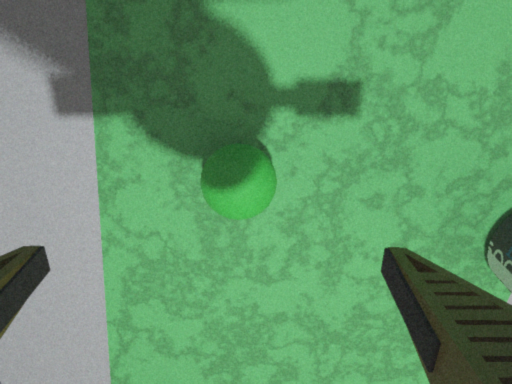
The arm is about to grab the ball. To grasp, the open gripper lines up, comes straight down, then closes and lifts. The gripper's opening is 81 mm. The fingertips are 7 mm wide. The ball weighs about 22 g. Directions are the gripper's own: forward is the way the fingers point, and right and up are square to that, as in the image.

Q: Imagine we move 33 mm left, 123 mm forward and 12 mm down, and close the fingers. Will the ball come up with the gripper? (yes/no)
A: no

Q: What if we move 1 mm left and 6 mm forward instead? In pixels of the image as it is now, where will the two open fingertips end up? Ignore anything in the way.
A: [55, 243] and [370, 245]

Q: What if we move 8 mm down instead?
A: [55, 284] and [377, 285]

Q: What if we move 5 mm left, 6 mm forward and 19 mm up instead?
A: [20, 174] and [363, 175]
